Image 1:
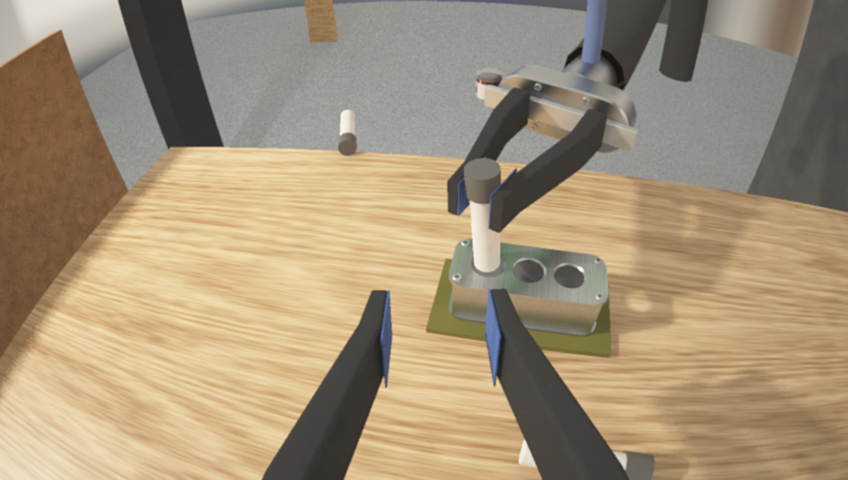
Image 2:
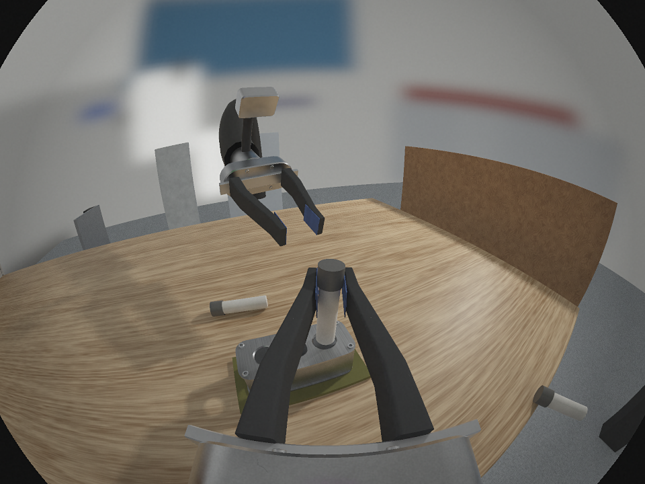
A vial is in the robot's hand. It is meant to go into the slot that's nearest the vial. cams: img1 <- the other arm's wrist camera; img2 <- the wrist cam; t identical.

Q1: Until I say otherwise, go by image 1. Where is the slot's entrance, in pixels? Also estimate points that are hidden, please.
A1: [488, 264]

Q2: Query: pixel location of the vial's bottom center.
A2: [487, 263]

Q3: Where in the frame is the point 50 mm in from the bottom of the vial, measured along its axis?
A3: [483, 196]

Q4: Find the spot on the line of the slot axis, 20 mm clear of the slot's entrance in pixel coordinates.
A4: [490, 239]

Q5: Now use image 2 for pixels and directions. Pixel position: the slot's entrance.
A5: [324, 339]

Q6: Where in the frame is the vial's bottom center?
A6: [325, 339]

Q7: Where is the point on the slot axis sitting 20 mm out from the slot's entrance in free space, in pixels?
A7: [324, 322]

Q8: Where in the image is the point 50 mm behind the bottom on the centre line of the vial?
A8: [329, 286]

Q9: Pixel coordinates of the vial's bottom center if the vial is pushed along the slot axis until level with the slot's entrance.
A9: [325, 339]

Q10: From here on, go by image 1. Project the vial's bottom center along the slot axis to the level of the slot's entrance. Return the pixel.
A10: [487, 264]

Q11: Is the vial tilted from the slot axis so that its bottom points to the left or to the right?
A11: Right

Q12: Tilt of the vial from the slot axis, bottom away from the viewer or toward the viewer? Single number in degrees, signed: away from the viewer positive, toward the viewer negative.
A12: 2

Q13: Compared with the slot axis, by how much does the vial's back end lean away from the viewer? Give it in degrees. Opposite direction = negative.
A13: -2
